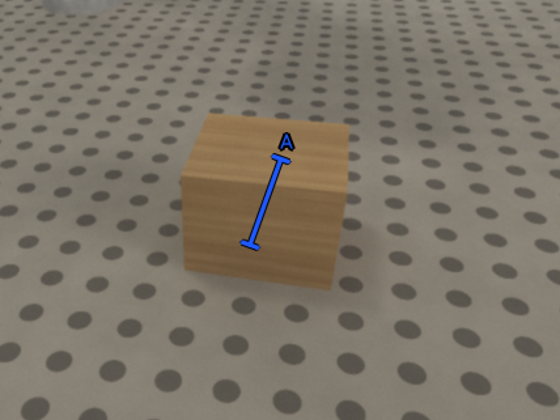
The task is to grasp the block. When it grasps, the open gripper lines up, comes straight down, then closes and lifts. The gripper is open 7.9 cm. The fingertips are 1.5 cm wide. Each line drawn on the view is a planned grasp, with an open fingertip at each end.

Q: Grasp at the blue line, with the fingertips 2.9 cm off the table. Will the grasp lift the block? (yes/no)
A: yes
